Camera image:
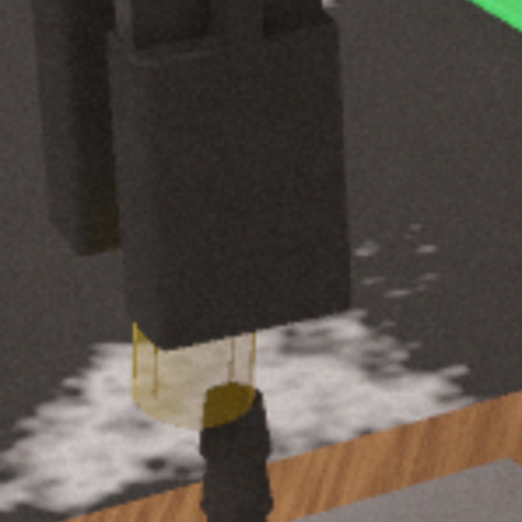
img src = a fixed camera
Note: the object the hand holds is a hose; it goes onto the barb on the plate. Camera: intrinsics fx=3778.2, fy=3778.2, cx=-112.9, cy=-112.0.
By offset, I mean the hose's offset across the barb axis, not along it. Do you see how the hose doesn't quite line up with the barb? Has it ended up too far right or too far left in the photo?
It's ended up too far left.
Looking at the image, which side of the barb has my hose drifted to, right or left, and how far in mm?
Left, 5 mm
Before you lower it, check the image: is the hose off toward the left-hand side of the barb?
Yes
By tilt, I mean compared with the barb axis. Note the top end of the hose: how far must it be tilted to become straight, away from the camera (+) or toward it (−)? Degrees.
6.6°
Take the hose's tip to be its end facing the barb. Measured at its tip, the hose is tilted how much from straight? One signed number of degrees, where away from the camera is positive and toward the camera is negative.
+6.6°
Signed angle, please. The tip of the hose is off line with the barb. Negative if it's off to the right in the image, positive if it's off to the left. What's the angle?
3.0°
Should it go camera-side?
No.
